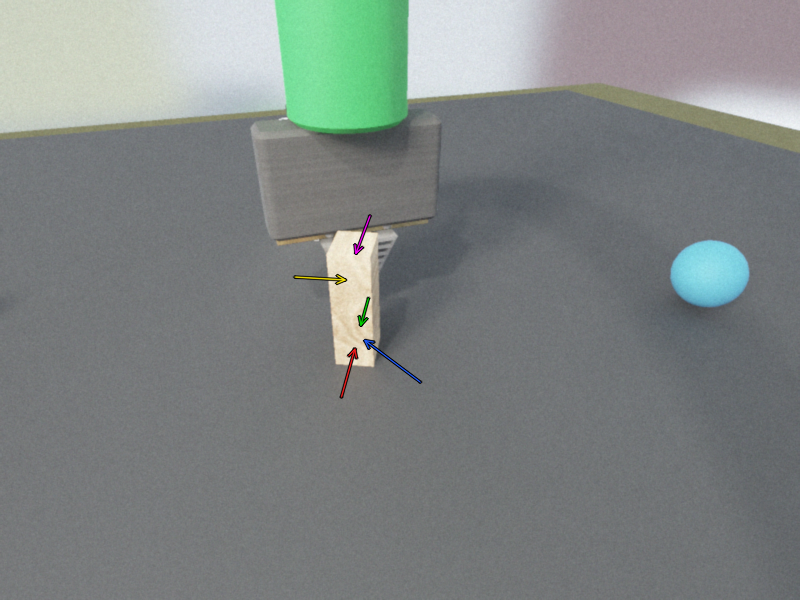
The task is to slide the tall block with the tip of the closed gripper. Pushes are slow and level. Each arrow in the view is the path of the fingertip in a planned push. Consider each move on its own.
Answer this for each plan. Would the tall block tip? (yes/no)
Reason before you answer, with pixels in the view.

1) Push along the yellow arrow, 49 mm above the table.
Center of mass: [356, 300]
Path: [294, 277] to [344, 279]
The push is 49 mm up, and the edge of the base is 11 mm past the center of mass.
Tipping takes table friction over about 0.2, and most tables have more.
Answer: yes

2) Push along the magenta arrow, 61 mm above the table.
Center of mass: [356, 300]
Path: [369, 215] to [355, 253]
The push is 61 mm up, and the edge of the base is 13 mm past the center of mass.
Tipping takes table friction over about 0.2, and most tables have more.
Answer: yes
